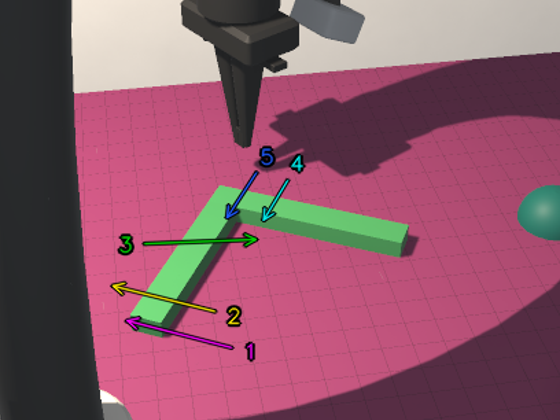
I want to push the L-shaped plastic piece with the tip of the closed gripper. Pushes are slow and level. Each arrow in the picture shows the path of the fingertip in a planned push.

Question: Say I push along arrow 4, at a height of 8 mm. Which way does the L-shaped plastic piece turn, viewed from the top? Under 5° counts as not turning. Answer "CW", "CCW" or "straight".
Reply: straight
